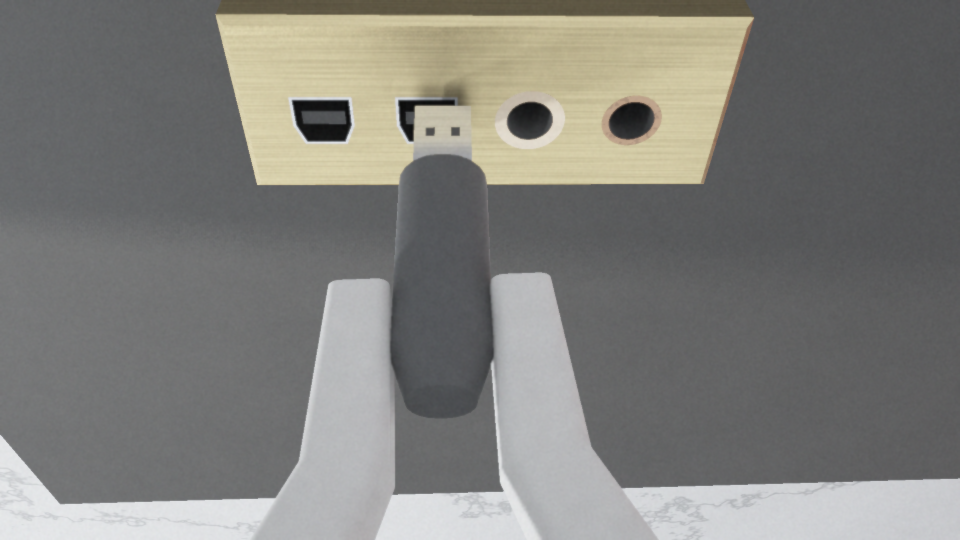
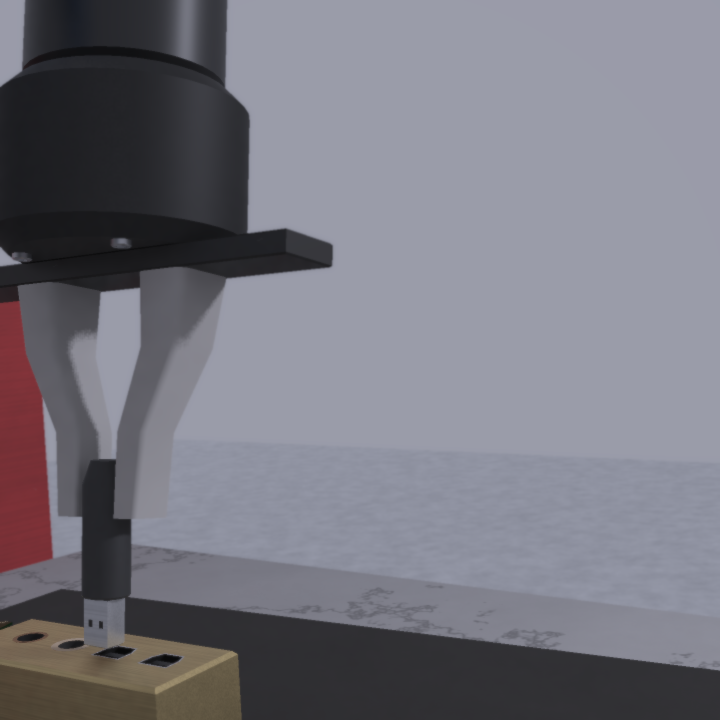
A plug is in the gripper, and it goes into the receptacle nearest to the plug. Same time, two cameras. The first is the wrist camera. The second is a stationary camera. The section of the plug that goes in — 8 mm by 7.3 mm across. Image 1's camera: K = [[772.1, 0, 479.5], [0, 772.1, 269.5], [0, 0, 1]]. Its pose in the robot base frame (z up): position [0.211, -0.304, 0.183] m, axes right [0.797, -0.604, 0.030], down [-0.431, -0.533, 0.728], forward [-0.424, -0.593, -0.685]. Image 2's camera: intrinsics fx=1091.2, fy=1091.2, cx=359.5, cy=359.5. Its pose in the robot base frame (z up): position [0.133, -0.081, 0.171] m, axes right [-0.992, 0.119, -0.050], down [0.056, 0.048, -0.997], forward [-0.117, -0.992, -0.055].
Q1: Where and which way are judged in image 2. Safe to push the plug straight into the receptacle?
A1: Not yet. Tilt the plug's tail end 4° left and 3° toward the camera, pivoting on its tip. Shift the plug 2.4 mm right and 1.2 mm toward the camera. Then guide it straight in.

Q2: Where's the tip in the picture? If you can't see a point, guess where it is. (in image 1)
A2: (443, 124)

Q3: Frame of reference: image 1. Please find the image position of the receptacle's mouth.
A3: (427, 120)

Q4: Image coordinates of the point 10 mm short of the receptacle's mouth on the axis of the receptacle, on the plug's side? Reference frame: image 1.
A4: (425, 162)

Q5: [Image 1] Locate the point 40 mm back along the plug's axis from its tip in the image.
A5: (441, 354)

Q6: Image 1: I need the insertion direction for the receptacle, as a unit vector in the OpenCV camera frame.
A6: [-0.03, -0.73, 0.68]

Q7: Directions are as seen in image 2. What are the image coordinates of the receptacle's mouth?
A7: (116, 652)

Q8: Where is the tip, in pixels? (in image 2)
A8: (106, 644)

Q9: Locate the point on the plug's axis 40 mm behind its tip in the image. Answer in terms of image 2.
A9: (106, 484)

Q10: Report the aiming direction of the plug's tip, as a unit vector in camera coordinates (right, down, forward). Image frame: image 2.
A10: [0.00, 1.00, -0.02]

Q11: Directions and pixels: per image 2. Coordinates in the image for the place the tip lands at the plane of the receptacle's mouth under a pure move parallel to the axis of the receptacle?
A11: (106, 652)

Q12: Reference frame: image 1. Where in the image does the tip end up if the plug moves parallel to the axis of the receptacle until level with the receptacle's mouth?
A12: (443, 116)
